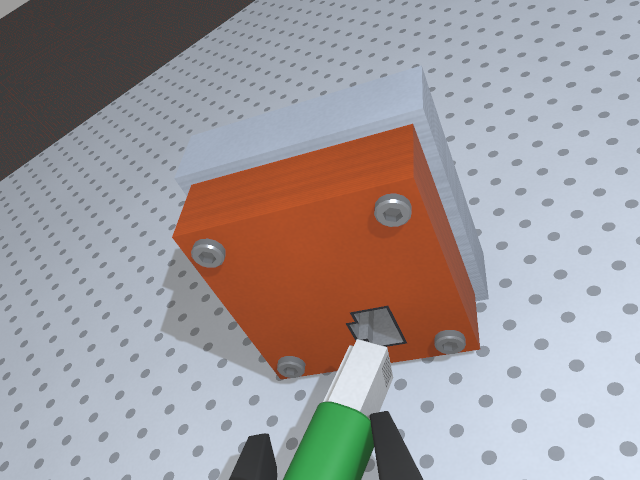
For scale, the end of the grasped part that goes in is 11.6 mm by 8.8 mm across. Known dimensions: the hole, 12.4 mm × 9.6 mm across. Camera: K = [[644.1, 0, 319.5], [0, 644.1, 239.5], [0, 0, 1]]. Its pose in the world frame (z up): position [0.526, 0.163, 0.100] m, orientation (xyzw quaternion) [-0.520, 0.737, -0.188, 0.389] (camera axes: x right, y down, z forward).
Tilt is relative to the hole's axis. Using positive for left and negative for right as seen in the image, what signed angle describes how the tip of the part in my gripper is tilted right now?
-19°

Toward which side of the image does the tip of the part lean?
Right

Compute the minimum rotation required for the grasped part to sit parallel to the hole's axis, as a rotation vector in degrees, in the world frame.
[0, -1, 20]

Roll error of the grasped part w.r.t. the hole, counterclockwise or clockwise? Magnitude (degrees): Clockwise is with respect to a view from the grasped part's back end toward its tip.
Clockwise, 12 degrees

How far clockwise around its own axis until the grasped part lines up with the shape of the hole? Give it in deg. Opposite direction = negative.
-12

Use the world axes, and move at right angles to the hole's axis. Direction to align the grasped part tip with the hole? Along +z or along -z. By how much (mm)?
-z, 2 mm

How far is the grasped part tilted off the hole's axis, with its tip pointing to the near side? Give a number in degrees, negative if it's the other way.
6

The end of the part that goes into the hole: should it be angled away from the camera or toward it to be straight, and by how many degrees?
Away from the camera, 6°

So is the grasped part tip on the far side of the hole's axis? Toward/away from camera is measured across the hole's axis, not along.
No

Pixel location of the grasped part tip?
(375, 357)

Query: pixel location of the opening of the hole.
(379, 328)

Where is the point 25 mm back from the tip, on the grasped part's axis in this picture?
(327, 468)

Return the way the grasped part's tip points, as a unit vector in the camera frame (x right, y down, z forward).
[0.41, -0.72, 0.56]

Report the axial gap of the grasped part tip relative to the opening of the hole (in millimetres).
9 mm

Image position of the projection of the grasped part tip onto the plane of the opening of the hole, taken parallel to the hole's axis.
(377, 323)

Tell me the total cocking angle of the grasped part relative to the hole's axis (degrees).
20 degrees
